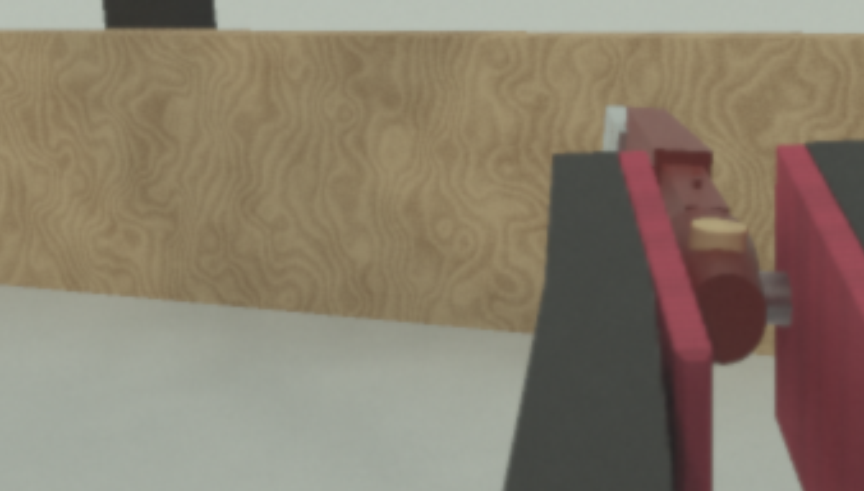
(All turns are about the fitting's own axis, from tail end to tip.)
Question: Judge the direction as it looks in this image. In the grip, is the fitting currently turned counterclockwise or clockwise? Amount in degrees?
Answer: 6° clockwise
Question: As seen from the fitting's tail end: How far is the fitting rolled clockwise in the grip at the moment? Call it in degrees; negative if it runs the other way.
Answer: 6
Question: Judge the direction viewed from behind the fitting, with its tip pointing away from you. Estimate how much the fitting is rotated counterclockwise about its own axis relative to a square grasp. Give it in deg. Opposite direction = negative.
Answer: -6
